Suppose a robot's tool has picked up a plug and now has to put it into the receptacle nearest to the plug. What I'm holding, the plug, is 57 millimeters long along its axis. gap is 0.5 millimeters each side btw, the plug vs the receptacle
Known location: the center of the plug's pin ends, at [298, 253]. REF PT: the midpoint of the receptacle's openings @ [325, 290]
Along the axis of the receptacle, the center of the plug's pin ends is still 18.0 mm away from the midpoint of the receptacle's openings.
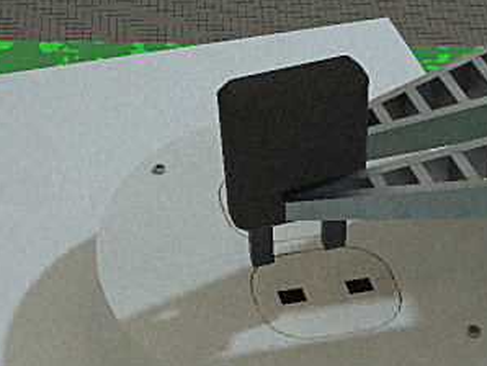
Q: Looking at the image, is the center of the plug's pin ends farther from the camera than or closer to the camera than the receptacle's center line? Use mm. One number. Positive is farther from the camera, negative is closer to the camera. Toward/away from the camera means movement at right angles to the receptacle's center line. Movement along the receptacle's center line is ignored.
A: -4.4

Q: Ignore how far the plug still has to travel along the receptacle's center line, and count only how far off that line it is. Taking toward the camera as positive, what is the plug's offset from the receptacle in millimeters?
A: 4.4 mm

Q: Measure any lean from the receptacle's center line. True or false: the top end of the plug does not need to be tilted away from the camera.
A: True

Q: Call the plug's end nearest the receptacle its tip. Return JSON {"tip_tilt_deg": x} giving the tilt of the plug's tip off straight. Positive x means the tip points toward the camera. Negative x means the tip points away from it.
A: {"tip_tilt_deg": 3.2}

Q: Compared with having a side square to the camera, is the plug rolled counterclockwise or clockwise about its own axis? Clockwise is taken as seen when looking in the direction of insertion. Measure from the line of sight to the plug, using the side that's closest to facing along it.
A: Counterclockwise

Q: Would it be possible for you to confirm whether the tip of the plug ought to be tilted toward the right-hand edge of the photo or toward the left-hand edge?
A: It ought to be tilted toward the left-hand edge.

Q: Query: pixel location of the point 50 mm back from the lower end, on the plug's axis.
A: [293, 100]

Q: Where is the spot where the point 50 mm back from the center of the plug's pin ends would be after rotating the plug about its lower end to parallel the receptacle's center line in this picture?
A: [316, 108]

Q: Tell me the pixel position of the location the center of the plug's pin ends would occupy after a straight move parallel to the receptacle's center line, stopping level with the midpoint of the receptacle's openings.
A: [292, 296]
